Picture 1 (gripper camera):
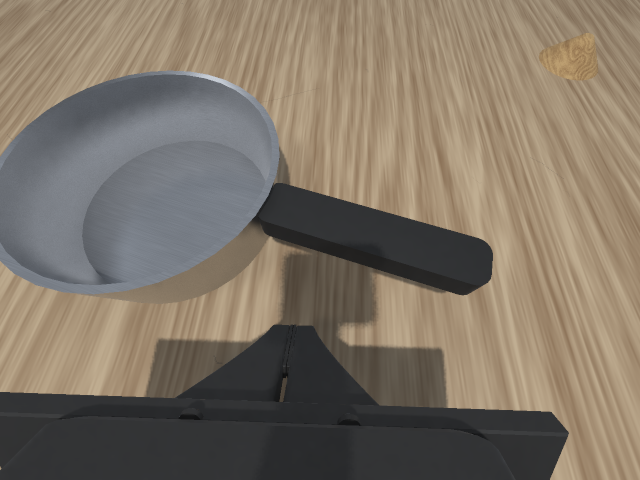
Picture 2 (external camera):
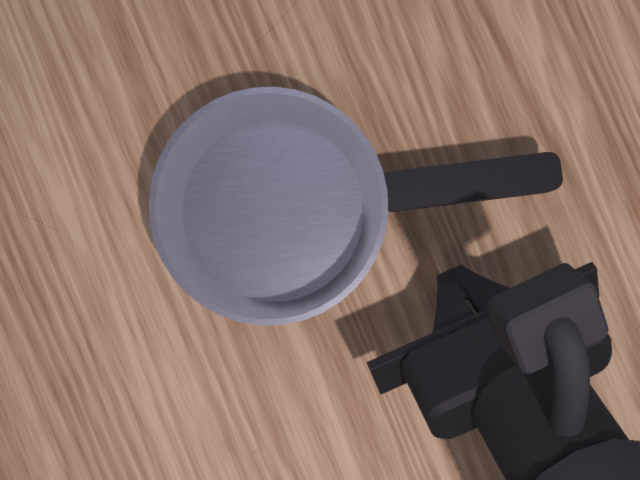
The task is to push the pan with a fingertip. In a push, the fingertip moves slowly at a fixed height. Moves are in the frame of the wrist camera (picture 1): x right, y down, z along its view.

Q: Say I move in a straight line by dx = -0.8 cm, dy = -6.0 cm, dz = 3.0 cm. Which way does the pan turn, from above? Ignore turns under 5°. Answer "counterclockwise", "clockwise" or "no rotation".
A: counterclockwise

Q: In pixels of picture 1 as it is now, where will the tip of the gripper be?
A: (283, 189)

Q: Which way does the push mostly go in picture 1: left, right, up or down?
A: up

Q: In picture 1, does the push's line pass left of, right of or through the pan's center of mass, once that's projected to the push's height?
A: Right of it

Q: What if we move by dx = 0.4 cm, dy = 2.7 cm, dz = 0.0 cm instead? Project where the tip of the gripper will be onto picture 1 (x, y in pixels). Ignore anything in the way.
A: (304, 400)

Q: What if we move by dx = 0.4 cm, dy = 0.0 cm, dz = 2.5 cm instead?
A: (305, 313)

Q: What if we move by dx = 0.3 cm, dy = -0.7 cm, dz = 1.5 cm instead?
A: (304, 303)

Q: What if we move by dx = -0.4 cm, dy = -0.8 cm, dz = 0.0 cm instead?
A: (282, 310)

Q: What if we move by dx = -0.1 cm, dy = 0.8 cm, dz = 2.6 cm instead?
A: (295, 328)

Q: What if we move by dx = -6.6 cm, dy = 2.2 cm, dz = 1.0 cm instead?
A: (138, 375)

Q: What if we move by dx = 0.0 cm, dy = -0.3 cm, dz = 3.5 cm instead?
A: (299, 303)
